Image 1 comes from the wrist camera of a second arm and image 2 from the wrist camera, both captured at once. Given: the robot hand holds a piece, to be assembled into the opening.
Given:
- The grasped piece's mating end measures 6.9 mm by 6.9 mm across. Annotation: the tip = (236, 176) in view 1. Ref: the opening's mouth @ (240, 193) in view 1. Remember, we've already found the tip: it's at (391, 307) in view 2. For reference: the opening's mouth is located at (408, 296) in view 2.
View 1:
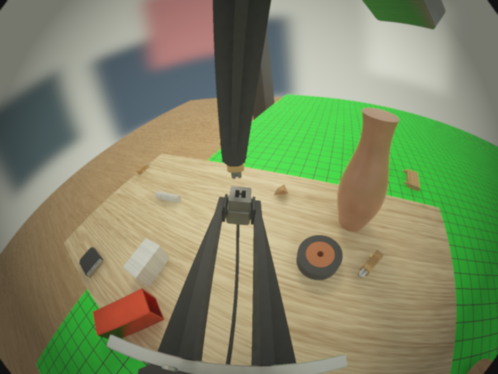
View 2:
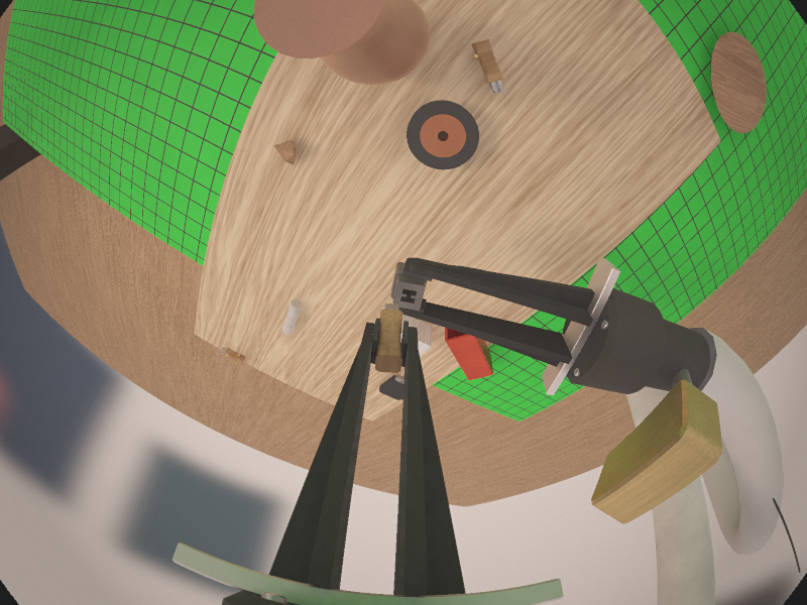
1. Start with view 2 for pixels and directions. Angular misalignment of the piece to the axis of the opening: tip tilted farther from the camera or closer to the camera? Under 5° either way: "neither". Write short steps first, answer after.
Tip at (391, 307)
30 mm back along its center line: (389, 351)
If it were straight, that would be at (387, 343)
The difference has a component of 8.7 px farther from the camera
At about 1.82 px/mm, that's 8.7 / 1.82 = 4.8 mm
Its rear end leans asin(4.8 / 30) = 9° that way, so its tip points closer to the camera
So: closer

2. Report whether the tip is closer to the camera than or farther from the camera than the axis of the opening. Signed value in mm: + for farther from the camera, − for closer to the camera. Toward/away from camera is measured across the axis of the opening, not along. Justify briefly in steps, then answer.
View 2: tip at (391, 307), opening at (408, 296)
View 1: tip at (236, 176), opening at (240, 193)
Let g be the gap along the axis, d the offset away from view 2's camera, and s the offset to the right in view 2
s ≈ -8.5 mm
In view 2 it looks 5.7 mm out along the axis: 0.48 g + 0.88 d + 0.05 s = 5.7
In view 1 it looks 11.7 mm out along the axis: 0.73 g - 0.09 d - 0.68 s = 11.7
Solving: g = 8.4 mm, d = 2.4 mm
So: 2.4

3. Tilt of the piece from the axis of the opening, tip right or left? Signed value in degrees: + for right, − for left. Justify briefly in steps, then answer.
Tip at (391, 307)
30 mm back along its center line: (389, 351)
If it were straight, that would be at (387, 343)
The difference has a component of 1.7 px right
At about 2.32 px/mm, that's 1.7 / 2.32 = 0.7 mm
Its rear end leans asin(0.7 / 30) = 1° that way, so its tip points left
So: -1

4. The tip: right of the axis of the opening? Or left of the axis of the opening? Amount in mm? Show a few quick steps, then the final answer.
Tip at (391, 307), opening at (408, 296)
Gap along the axis ≈ 8.5 mm
Pushed straight in, it lands at (392, 299)
Its miss has a component of 16.0 px left
Scale that way ≈ 1.88 px/mm
Offset = 16.0 / 1.88 = 8.5 mm
So: 8.5 mm left
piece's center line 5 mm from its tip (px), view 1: (236, 170)
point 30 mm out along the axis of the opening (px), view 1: (243, 157)
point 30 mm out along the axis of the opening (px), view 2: (408, 328)
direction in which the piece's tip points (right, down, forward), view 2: [0.01, -0.62, 0.79]
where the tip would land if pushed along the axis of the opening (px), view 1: (236, 185)
